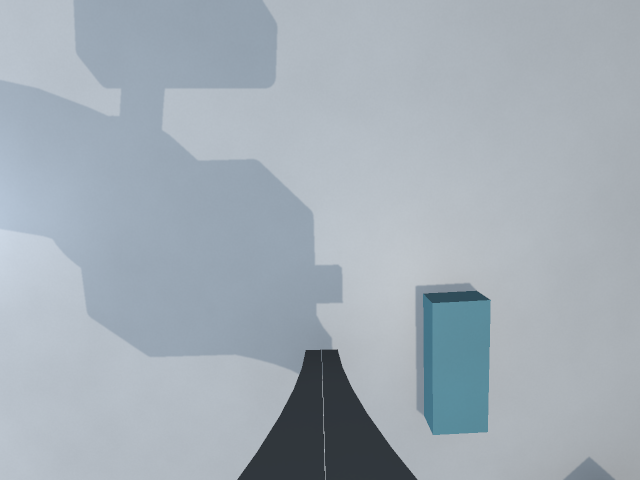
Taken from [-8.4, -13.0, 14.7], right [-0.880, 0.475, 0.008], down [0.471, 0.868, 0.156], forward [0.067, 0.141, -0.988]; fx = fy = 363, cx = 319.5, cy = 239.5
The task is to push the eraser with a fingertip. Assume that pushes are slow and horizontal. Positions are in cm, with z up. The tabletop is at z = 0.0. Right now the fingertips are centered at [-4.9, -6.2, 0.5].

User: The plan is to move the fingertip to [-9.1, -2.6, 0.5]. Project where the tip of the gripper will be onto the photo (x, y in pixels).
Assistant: [449, 391]

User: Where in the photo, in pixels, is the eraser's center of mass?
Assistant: [455, 362]

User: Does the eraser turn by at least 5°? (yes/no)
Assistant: yes

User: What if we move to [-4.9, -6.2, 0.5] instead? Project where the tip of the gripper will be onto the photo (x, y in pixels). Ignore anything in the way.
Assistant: [321, 367]
